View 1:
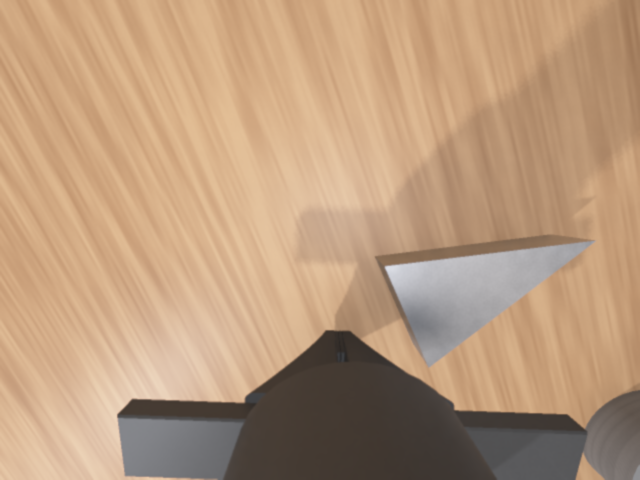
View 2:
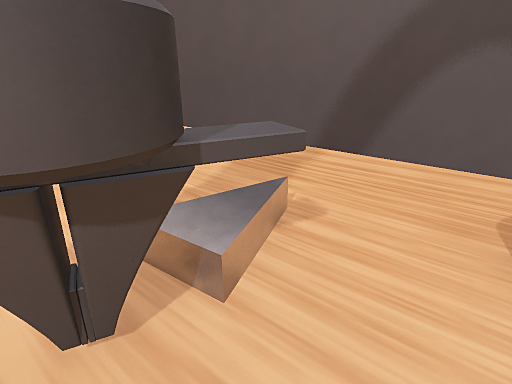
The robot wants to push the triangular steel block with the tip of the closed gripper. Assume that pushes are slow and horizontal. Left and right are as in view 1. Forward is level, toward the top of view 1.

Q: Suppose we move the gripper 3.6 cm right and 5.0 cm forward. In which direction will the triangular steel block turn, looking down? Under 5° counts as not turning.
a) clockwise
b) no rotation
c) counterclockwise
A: a
